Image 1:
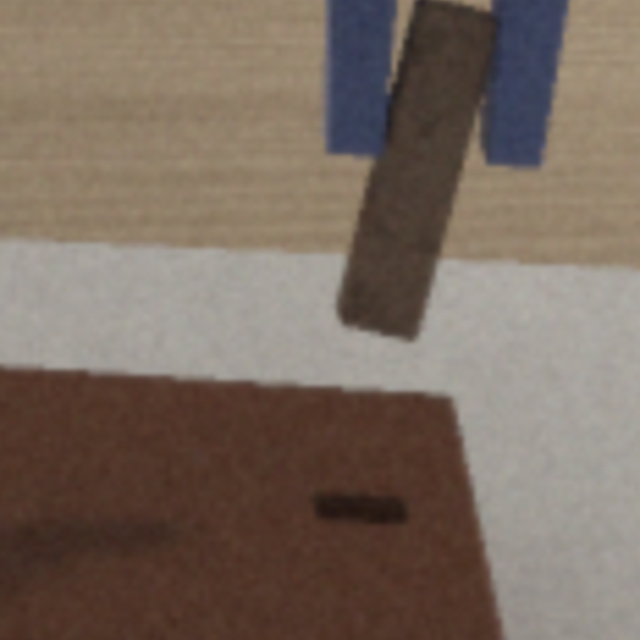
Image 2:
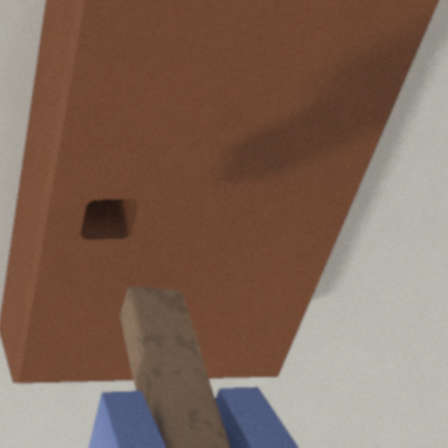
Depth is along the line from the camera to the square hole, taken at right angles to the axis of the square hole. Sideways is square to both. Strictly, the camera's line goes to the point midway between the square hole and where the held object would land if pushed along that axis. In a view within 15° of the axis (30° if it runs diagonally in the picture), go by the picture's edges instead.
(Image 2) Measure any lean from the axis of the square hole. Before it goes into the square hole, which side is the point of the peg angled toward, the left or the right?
It's angled toward the right.
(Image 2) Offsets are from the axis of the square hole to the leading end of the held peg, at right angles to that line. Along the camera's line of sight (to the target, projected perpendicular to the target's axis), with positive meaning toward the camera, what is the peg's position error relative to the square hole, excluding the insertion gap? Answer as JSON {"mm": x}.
{"mm": -1}
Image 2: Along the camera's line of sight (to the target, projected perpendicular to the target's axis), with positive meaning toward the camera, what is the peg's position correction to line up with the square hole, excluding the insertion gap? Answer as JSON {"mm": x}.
{"mm": 1}
